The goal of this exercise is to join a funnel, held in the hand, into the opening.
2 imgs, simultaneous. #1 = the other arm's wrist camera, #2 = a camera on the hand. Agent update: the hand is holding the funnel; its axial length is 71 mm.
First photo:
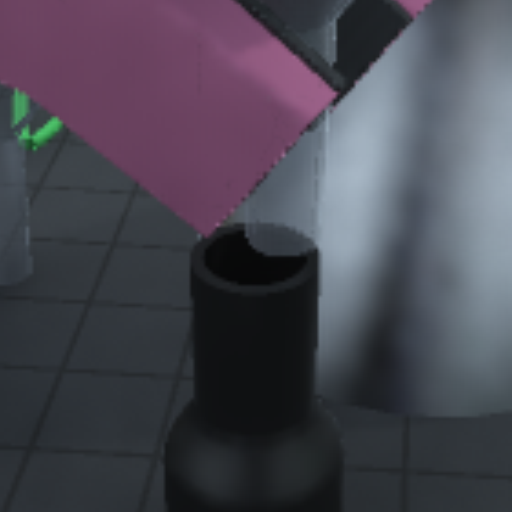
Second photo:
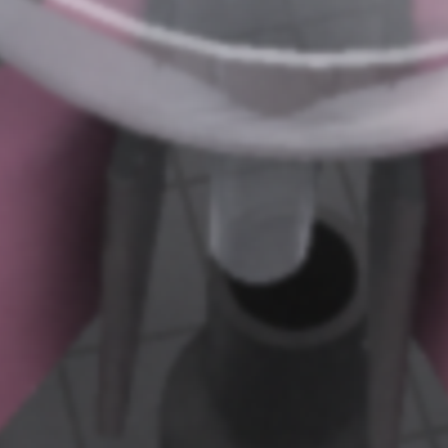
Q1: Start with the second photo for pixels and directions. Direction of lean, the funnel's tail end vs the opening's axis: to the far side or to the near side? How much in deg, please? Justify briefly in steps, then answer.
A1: Bottom at (258, 240)
30 mm back along its center line: (275, 50)
If it were straight, that would be at (275, 50)
The difference has a component of 0.0 px to the far side
At about 11.03 px/mm, that's 0.0 / 11.03 = 0.0 mm
Its tail end leans asin(0.0 / 30) = 0° that way
=> 0°

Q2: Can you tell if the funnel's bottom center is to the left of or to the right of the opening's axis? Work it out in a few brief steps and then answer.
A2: Bottom at (258, 240), opening at (292, 271)
Gap along the axis ≈ 1.4 mm
Pushed straight in, it lands at (257, 248)
Its miss has a component of 37.1 px left
Scale that way ≈ 11.65 px/mm
Offset = 37.1 / 11.65 = 3.2 mm
=> left

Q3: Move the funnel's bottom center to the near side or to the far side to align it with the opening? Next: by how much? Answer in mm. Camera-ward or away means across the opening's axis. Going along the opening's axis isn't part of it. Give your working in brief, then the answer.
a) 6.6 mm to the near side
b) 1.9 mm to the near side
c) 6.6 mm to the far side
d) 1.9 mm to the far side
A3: The second photo: bottom at (258, 240), opening at (292, 271)
The first photo: bottom at (283, 236), opening at (255, 256)
Let g be the gap along the axis, d the offset away from the second photo's camera, and s the offset to the right in the second photo
s ≈ -3.2 mm
In the second photo it looks 2.3 mm out along the axis: 0.47 g + 0.88 d + 0.01 s = 2.3
In the first photo it looks 2.2 mm out along the axis: 0.83 g - 0.26 d - 0.49 s = 2.2
Solving: g = 1.4 mm, d = 1.9 mm
=> b
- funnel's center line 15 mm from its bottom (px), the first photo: (285, 119)
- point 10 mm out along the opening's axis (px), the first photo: (255, 179)
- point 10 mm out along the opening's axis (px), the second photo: (299, 215)
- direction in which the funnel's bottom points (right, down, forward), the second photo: [-0.07, 0.69, 0.72]
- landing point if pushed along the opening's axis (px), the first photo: (283, 247)
